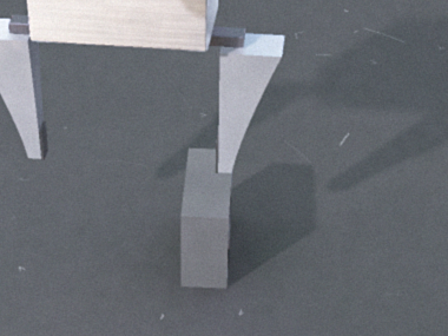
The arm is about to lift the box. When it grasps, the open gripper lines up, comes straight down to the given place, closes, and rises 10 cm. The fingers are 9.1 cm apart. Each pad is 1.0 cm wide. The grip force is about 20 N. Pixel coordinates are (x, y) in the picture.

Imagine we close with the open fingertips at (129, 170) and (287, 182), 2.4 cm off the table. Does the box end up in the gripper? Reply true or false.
false
